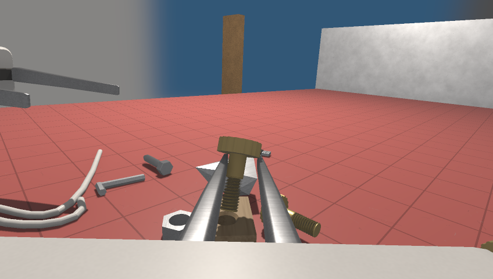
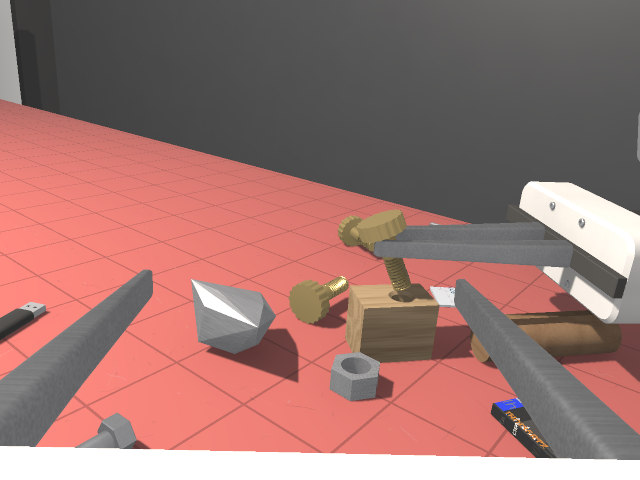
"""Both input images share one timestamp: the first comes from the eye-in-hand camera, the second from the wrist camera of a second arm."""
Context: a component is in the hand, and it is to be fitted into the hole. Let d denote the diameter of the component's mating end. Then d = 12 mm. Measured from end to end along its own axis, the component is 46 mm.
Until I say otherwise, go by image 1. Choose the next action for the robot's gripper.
Tilt the component's top 8° left and 23° toward the camera, pivoting on its lower end. Shift the component 1.6 mm left. Then push it straight in.
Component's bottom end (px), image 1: (228, 210)
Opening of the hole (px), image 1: (226, 217)
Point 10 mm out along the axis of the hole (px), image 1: (226, 204)
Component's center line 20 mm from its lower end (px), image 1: (234, 179)
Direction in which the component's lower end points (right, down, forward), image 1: [-0.16, 0.98, -0.14]
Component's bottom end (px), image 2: (402, 286)
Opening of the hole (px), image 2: (402, 296)
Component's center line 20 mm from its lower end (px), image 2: (392, 257)
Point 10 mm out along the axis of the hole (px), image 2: (404, 281)
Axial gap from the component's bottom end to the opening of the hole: 5.6 mm
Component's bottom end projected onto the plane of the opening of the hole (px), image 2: (401, 295)
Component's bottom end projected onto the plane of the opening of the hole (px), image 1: (228, 218)

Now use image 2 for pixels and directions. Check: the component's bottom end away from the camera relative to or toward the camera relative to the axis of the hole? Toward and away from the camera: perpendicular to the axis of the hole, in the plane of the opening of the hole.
Away

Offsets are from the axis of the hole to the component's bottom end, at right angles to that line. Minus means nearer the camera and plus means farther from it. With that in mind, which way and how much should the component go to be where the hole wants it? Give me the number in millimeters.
-1.5 mm
